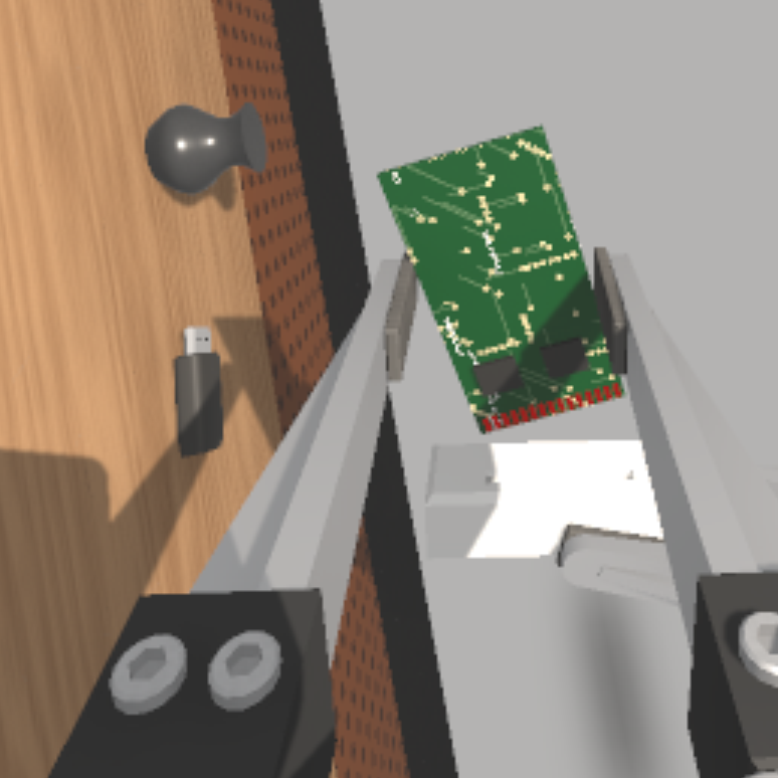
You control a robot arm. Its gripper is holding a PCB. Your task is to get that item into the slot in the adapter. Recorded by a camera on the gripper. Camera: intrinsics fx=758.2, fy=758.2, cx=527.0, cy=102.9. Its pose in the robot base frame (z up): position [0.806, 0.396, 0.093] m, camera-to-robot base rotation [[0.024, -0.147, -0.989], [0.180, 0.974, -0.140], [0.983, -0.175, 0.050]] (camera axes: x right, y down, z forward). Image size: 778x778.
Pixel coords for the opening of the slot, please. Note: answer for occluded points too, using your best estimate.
[559, 476]

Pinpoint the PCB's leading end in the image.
[553, 413]

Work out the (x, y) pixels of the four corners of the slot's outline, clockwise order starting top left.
[487, 474], [630, 470], [631, 477], [487, 481]

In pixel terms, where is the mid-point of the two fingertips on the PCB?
[505, 271]

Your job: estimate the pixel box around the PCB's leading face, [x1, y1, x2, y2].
[481, 391, 626, 435]

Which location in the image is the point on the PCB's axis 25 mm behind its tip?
[519, 317]

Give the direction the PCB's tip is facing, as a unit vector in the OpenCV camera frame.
[0.28, 0.90, 0.34]

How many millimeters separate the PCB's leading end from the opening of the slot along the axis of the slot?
19.3 mm

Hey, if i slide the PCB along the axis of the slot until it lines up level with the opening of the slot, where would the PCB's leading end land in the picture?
[552, 488]

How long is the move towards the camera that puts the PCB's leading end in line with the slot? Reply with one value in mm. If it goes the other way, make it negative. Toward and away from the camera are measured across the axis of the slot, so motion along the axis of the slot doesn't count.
-3.6

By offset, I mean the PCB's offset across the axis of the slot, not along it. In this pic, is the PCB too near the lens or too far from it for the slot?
Too near

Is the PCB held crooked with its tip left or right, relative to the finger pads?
right

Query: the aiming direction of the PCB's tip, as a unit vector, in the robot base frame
[-0.46, 0.88, 0.14]

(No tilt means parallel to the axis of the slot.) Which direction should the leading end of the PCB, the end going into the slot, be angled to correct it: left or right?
left

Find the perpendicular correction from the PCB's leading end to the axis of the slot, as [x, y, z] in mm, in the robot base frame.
[-3.1, -1.2, 1.8]

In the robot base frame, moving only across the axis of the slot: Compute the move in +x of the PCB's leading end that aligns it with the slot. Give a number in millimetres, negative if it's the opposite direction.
-3.1

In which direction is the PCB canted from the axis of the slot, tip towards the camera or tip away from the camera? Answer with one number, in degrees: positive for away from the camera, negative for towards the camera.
+5.0
